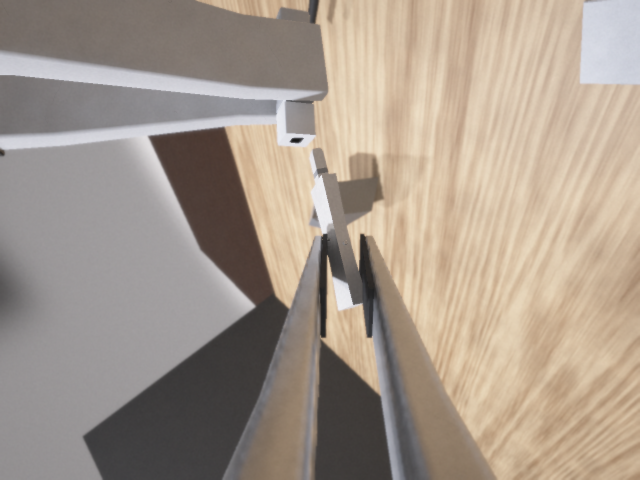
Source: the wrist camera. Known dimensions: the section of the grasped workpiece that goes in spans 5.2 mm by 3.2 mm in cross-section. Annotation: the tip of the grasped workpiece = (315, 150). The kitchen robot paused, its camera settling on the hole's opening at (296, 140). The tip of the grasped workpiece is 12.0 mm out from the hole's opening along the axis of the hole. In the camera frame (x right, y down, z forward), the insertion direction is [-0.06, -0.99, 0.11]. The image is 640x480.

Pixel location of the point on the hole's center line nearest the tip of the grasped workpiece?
(298, 174)

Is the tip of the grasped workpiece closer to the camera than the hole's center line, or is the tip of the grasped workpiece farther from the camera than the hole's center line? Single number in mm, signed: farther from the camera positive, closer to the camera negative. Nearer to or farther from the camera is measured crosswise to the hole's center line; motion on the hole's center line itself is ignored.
-25.1

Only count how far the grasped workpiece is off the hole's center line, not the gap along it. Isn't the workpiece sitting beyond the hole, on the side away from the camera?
No

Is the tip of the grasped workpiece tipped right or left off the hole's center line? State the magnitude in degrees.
left, 10 degrees

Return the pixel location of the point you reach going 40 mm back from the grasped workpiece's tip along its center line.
(347, 286)

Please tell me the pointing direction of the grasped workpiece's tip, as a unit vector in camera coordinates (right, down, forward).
[-0.23, -0.95, 0.21]

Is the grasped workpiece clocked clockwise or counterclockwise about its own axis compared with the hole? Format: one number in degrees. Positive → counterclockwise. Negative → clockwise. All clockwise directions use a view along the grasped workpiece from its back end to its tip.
3

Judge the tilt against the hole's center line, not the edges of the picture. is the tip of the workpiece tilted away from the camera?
yes

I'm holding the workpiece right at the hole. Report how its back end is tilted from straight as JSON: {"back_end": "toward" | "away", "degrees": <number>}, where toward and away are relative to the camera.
{"back_end": "toward", "degrees": 7}

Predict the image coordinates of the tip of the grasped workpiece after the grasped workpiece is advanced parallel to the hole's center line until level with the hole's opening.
(312, 110)

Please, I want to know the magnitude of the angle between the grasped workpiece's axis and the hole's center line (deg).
12 degrees
